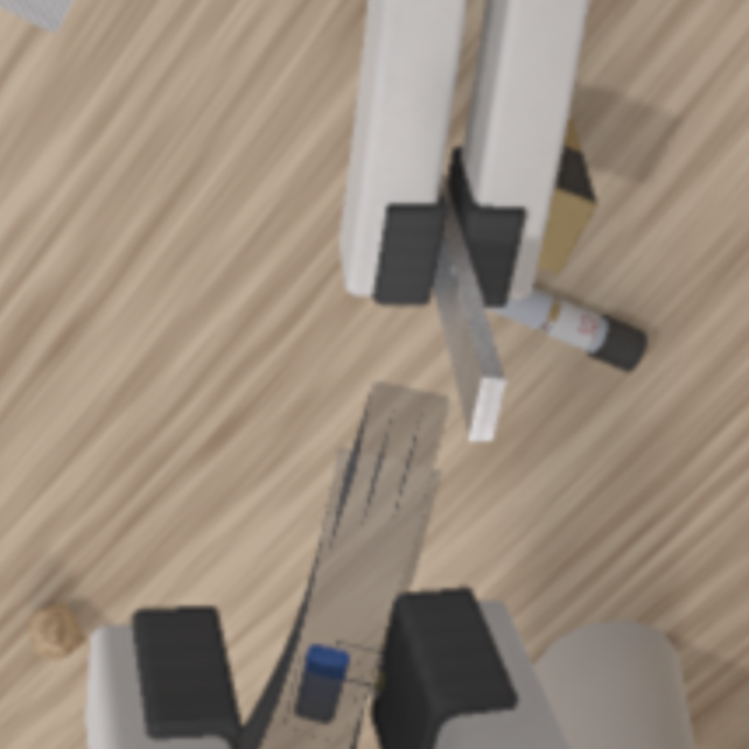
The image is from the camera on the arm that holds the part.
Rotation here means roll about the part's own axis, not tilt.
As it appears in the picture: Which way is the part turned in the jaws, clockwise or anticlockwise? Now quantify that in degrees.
Anticlockwise, 3°
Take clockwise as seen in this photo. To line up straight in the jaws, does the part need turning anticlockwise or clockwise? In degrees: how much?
Clockwise, 3°
